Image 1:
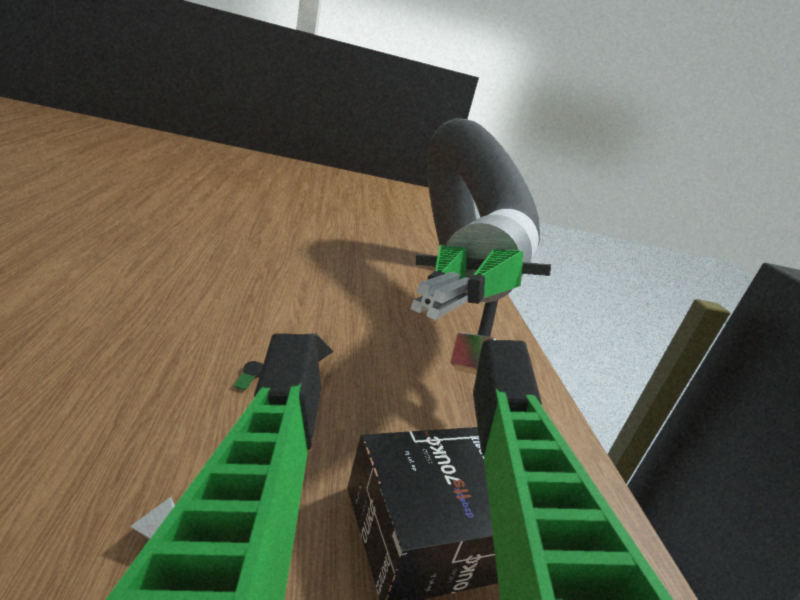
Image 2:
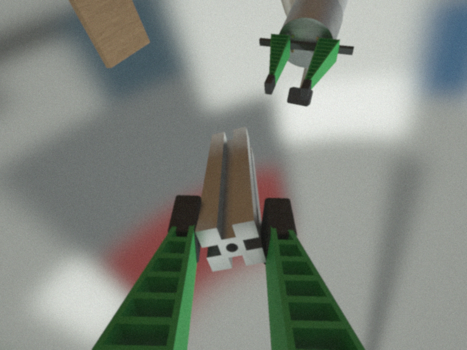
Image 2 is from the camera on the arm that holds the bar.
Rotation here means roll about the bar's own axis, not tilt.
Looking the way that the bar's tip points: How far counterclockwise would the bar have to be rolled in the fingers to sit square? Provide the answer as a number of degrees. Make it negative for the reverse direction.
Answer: -17
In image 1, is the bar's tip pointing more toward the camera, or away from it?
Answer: toward
